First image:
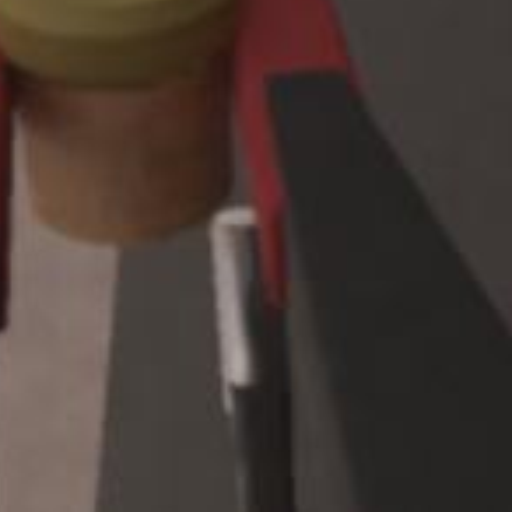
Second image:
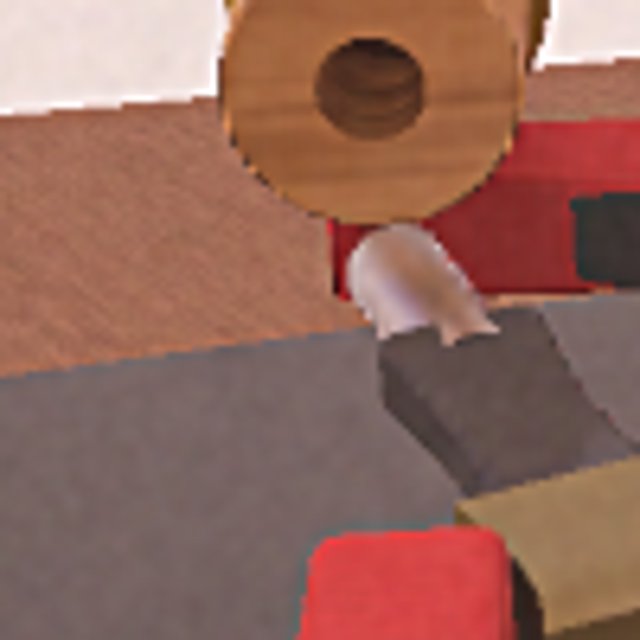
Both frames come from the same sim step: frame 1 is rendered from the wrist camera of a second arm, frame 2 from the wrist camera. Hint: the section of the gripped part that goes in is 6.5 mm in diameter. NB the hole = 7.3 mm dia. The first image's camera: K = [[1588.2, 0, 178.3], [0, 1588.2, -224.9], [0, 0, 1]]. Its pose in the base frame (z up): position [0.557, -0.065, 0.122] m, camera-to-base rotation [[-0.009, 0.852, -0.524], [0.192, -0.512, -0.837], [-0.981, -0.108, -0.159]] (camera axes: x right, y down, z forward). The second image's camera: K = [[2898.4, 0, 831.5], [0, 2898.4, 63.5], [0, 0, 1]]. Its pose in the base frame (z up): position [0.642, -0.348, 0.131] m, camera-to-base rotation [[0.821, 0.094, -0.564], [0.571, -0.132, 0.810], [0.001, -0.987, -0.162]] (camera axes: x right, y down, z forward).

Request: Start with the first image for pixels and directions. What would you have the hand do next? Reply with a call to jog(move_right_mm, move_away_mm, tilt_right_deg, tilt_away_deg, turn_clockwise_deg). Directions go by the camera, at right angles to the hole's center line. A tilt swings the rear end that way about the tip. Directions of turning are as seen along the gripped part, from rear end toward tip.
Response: jog(-10.8, 0.3, -1, 20, 0)
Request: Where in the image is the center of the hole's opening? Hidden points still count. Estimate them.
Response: (129, 184)
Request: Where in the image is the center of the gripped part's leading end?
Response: (245, 216)
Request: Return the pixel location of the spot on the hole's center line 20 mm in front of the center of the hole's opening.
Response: (142, 355)
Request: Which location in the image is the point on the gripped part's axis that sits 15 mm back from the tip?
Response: (257, 372)
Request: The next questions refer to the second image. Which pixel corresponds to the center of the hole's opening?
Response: (370, 89)
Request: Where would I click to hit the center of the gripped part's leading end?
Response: (392, 265)
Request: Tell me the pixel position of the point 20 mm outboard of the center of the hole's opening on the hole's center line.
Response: (347, 216)
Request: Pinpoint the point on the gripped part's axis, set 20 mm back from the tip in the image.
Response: (489, 395)
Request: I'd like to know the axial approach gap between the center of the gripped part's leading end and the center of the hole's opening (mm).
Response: 4.2 mm
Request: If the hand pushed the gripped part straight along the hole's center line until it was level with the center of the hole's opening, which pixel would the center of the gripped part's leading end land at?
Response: (396, 238)
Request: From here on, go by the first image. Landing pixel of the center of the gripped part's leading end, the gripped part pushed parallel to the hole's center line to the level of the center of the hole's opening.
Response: (243, 178)
